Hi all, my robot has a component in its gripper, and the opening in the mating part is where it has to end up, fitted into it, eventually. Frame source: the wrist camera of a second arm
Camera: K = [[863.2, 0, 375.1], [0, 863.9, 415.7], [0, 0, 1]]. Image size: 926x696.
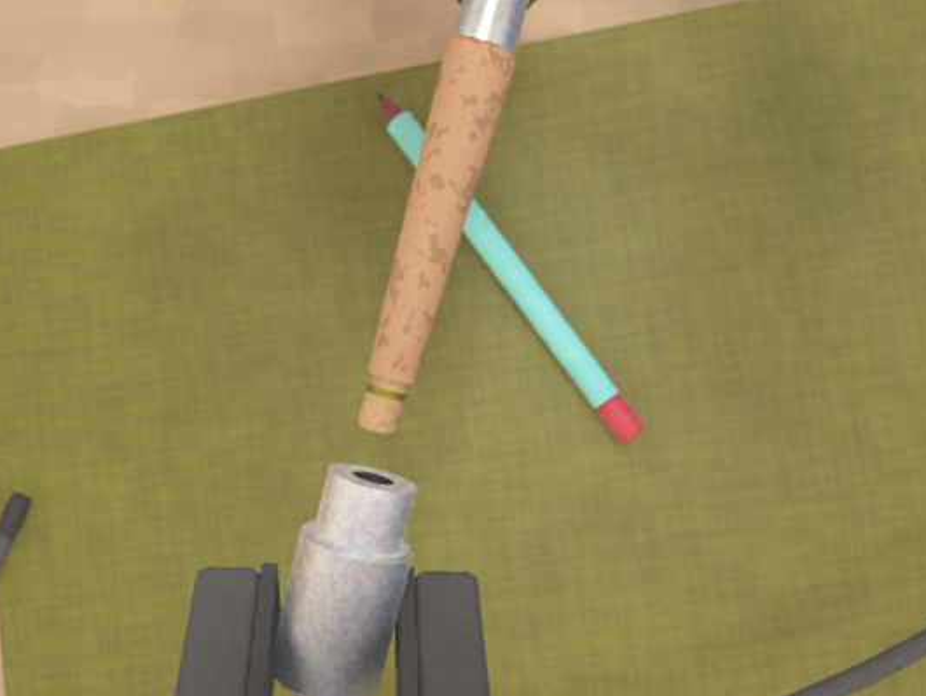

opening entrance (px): (373, 477)
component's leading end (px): (375, 428)
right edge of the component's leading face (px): (392, 433)
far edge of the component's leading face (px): (376, 426)
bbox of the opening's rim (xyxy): [352, 471, 393, 484]
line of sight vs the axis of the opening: 77 degrees
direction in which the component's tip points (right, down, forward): [-0.27, 0.95, 0.15]
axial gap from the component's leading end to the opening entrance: 5.5 mm
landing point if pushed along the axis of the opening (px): (365, 472)
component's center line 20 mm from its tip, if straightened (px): (416, 264)
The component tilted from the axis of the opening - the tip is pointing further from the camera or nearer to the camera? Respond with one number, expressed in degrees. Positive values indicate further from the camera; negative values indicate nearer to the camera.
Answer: 0
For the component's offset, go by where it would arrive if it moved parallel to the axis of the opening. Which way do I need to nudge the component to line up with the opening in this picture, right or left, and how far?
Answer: Right, 1.1 mm
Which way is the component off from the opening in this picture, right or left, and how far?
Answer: Left, 1.1 mm
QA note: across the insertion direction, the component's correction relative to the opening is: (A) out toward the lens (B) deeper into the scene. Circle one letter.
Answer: A
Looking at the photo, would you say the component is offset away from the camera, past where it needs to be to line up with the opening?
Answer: Yes
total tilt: 2 degrees
